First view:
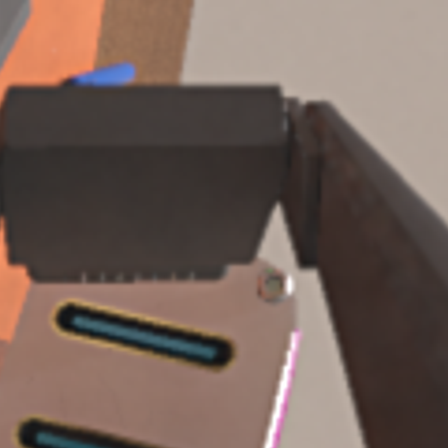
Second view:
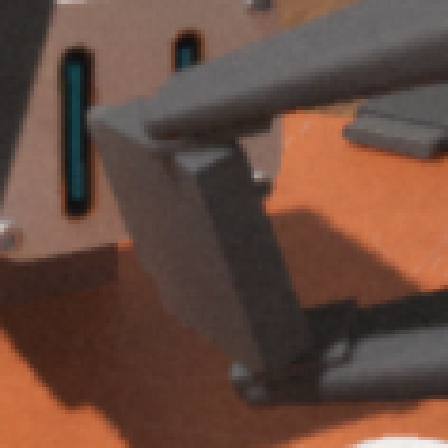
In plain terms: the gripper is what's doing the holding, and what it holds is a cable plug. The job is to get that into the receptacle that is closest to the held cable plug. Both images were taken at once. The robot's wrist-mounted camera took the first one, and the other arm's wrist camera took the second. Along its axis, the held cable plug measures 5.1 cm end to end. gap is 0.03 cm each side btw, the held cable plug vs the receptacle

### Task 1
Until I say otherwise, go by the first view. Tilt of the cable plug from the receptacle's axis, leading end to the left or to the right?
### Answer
Left
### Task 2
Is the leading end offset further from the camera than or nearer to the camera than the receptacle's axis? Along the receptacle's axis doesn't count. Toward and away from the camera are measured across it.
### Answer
Further
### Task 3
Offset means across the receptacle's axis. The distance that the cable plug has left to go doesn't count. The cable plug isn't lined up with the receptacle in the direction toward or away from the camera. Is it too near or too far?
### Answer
Too far
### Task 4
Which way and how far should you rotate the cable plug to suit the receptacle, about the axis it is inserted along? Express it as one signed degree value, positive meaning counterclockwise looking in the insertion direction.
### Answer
-17°
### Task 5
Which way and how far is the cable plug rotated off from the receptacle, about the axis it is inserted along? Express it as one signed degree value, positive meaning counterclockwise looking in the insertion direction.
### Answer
+17°
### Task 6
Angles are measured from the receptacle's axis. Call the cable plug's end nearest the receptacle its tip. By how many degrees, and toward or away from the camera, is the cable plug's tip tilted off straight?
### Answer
3 degrees, away from the camera.
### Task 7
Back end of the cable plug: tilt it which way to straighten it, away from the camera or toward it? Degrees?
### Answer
Away from the camera, 3°
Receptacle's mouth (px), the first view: [143, 335]
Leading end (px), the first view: [127, 267]
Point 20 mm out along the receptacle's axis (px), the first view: [136, 294]
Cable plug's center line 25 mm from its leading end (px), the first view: [135, 202]
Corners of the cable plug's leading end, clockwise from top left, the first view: [27, 253], [226, 250], [228, 281], [27, 284]
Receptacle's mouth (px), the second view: [77, 133]
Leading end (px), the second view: [127, 189]
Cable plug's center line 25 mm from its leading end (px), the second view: [185, 221]
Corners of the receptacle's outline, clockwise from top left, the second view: [61, 52], [91, 47], [93, 213], [64, 219]
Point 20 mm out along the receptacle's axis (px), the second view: [117, 167]
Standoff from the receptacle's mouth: 2.7 cm
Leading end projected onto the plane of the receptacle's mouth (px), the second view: [71, 141]
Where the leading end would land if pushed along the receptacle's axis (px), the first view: [137, 327]
